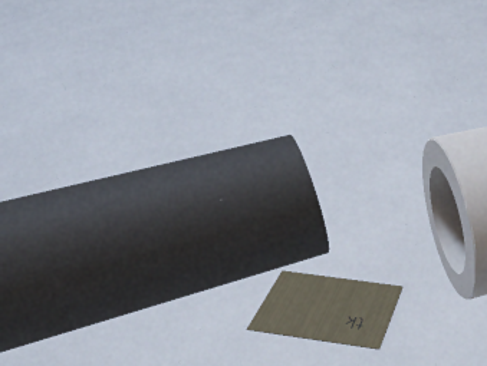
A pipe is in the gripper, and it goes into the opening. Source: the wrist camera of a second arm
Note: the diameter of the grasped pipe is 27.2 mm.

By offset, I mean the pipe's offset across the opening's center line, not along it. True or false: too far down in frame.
False
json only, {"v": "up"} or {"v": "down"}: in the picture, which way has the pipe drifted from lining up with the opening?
{"v": "up"}
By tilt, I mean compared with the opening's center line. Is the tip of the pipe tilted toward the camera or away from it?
away
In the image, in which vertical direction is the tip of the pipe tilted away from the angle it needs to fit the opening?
Up
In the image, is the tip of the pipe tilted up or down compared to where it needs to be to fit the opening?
up
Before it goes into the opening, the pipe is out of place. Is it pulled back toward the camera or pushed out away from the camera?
Pulled back
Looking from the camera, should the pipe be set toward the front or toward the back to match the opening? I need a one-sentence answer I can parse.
It should be set toward the back.
